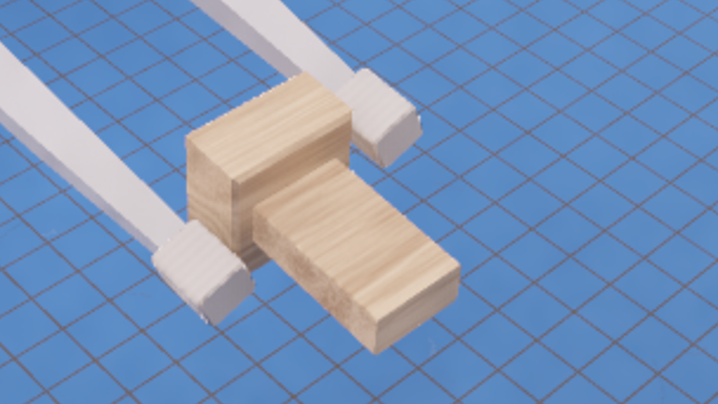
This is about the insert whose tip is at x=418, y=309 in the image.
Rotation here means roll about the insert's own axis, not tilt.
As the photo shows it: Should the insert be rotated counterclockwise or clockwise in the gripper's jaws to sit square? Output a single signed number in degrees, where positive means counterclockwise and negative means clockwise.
20
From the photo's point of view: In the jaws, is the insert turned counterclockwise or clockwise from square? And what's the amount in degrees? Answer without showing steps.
20° clockwise
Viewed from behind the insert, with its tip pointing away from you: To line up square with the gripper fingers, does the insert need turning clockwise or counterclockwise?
clockwise
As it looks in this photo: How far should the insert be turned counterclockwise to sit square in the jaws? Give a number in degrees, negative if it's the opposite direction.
20
